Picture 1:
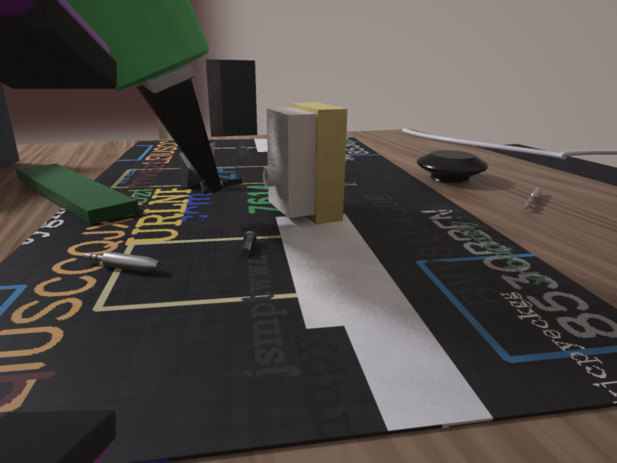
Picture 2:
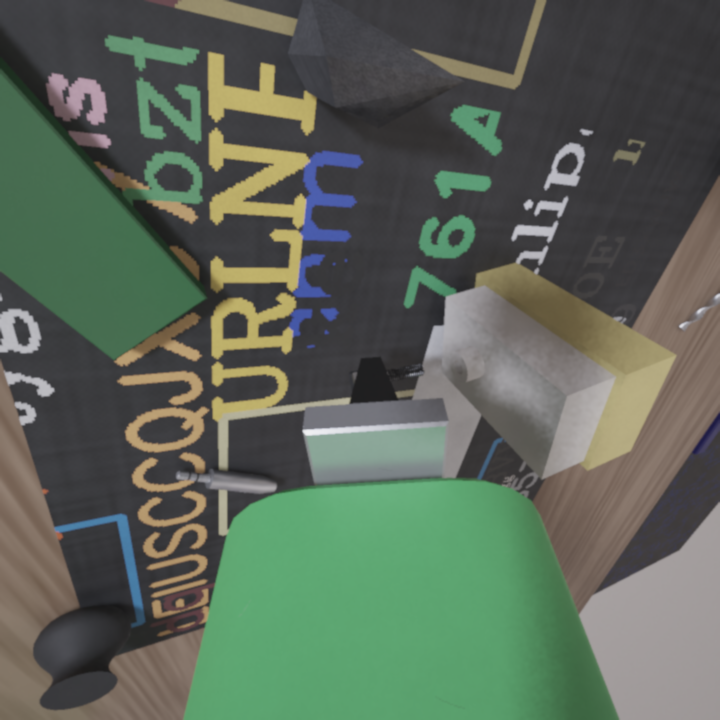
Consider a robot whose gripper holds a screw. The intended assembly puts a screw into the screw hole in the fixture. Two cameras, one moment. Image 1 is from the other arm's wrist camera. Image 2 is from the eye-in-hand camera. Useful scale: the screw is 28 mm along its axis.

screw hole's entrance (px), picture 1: (266, 177)
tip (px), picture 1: (242, 180)
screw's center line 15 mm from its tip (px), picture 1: (221, 184)
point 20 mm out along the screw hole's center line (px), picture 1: (237, 180)
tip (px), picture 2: (422, 369)
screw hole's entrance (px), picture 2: (458, 367)
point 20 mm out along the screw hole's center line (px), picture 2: (413, 382)
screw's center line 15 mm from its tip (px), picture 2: (384, 376)
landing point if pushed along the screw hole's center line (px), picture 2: (457, 357)
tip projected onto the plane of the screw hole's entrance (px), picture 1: (264, 178)
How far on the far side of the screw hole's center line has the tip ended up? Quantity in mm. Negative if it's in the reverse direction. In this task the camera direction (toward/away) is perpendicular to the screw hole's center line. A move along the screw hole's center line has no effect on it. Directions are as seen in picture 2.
-1.8
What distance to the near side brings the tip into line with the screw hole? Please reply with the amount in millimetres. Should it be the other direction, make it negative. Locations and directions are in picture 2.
-1.8
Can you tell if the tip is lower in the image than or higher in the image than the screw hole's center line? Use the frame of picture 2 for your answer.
higher
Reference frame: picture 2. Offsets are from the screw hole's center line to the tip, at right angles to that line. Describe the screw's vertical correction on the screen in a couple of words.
Move it down
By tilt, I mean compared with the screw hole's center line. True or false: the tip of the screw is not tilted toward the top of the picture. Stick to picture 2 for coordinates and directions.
True
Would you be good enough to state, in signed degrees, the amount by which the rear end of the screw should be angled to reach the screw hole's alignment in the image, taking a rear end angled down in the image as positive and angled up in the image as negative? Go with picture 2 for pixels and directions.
+7.5°
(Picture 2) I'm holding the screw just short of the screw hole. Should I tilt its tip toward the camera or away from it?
Away from the camera.
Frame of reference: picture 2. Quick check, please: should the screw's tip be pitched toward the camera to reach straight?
No
